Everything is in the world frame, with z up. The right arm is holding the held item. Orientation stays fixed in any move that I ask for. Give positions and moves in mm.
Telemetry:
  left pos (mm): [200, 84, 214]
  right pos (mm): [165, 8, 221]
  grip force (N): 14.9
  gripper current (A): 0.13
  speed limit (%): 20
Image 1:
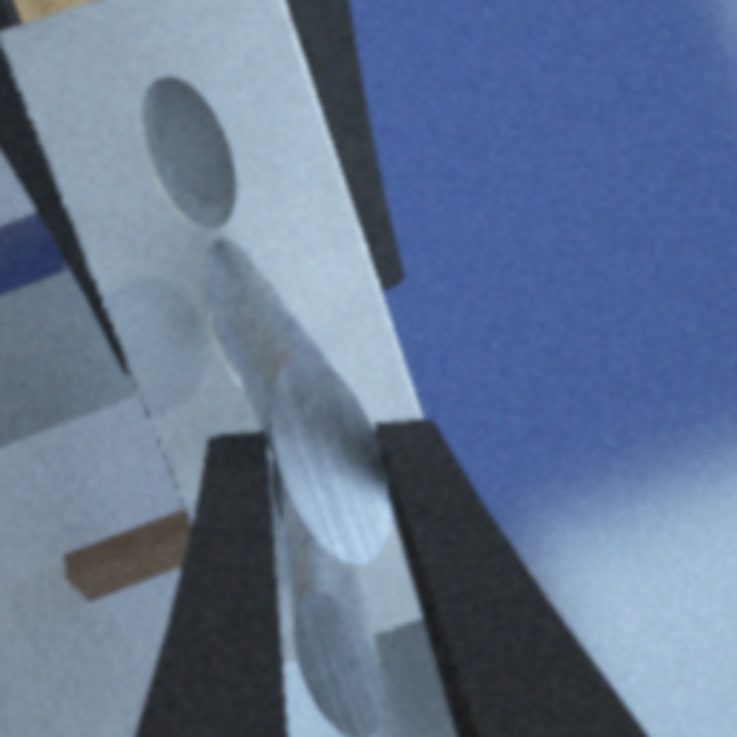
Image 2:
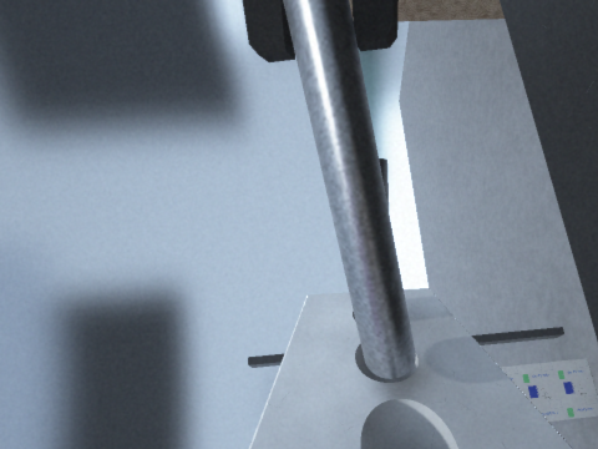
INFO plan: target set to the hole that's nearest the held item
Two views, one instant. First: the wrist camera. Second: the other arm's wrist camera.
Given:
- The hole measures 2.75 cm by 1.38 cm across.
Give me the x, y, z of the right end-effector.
[165, 8, 221]
